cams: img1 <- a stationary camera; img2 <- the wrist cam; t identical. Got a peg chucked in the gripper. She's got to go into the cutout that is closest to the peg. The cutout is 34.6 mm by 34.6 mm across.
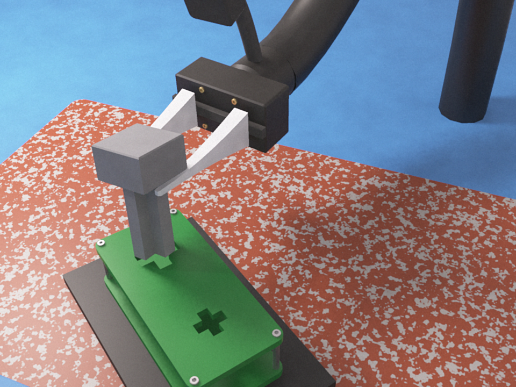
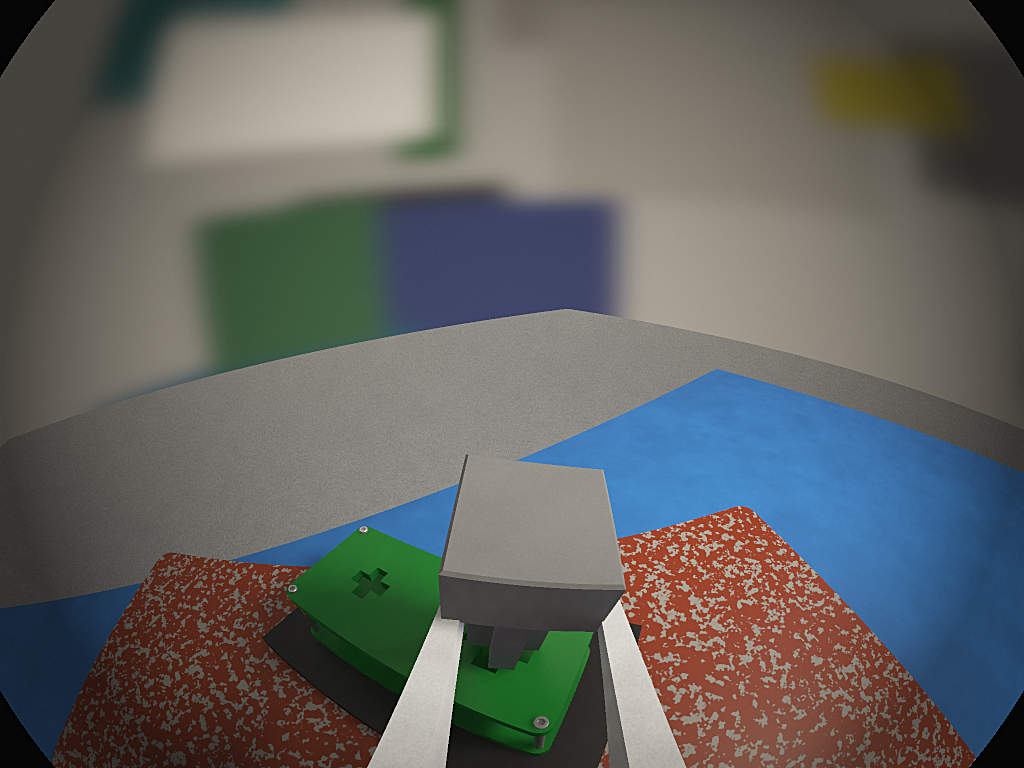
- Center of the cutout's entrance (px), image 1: (157, 252)
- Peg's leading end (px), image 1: (154, 249)
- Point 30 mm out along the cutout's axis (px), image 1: (152, 225)
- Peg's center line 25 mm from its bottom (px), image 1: (150, 222)
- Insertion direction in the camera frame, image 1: [0.01, 0.75, 0.66]
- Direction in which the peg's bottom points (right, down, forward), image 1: [0.05, 0.88, 0.48]
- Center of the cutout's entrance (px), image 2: (499, 641)
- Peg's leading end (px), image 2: (503, 638)
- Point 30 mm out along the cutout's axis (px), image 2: (495, 607)
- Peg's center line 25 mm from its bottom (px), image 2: (508, 617)
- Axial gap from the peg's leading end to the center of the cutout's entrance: 0.34 cm
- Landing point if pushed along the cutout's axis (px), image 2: (503, 641)
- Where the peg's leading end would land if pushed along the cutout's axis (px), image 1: (155, 251)
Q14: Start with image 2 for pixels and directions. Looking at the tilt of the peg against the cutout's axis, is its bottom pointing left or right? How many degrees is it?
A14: 7 degrees left
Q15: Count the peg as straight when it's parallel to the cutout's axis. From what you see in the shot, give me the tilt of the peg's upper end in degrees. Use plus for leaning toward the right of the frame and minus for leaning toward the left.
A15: 7°
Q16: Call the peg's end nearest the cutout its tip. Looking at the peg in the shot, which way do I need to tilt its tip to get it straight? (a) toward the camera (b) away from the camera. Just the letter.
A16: a
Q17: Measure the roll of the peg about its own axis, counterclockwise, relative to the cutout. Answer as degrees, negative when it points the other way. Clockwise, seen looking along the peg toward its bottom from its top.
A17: 22
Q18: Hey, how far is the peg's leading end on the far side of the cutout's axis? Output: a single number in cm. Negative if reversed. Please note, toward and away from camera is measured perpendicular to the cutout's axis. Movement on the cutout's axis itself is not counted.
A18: 0.01
